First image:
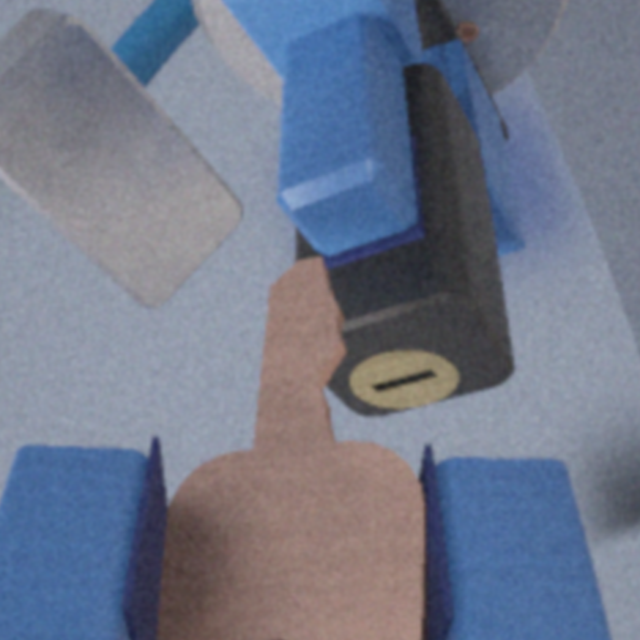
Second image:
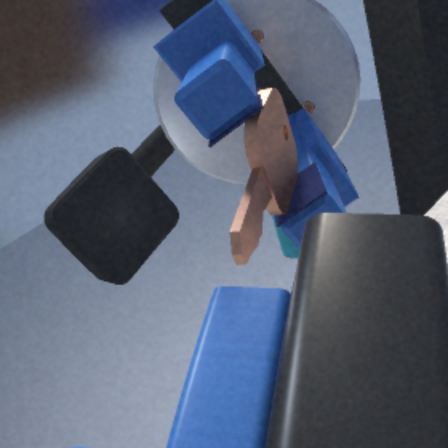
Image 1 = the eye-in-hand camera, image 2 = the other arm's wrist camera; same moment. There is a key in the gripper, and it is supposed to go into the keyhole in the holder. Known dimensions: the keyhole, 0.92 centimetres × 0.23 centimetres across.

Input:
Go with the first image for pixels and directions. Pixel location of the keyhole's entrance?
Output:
[404, 380]
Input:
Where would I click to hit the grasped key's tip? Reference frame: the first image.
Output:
[312, 264]
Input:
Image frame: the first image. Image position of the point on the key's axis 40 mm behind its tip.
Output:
[284, 617]
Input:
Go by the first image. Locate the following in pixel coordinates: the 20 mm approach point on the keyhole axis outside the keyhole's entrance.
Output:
[410, 515]
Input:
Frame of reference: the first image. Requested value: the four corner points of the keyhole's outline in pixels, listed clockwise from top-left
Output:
[370, 385], [431, 368], [438, 376], [377, 392]
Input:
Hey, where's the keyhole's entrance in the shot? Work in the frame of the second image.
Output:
[391, 260]
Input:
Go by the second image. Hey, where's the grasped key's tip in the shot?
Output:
[239, 259]
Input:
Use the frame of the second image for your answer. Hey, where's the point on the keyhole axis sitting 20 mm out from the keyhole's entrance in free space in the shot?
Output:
[390, 196]
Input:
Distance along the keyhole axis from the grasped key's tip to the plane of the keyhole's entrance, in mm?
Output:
0.3 mm
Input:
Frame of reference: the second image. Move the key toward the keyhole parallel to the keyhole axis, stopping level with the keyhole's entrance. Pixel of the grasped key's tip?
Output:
[238, 260]
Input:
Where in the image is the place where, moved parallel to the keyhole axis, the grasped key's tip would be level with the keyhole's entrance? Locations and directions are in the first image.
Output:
[312, 262]
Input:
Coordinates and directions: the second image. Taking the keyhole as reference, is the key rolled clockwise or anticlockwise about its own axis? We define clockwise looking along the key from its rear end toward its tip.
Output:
clockwise
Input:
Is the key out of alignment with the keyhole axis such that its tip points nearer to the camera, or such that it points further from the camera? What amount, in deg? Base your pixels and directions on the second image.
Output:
further, 4°
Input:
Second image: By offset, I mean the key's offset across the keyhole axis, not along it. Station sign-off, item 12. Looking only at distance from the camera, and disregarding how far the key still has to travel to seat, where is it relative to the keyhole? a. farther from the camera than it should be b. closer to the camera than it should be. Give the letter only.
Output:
a
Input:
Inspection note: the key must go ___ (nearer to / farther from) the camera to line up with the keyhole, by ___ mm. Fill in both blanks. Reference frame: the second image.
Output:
Nearer to, 6.1 mm
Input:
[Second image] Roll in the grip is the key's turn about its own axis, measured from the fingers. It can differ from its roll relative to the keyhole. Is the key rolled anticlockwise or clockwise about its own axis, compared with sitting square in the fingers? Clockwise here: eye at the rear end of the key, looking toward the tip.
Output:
anticlockwise
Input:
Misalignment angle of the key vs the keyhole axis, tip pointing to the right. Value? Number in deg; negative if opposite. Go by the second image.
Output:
0
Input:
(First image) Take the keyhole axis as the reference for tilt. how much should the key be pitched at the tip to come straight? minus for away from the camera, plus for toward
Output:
-2°
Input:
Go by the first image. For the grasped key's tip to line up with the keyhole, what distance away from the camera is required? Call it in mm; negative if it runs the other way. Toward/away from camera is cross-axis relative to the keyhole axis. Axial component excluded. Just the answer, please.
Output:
+25.9
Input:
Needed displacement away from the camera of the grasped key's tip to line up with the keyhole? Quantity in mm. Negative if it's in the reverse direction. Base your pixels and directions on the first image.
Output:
+25.9
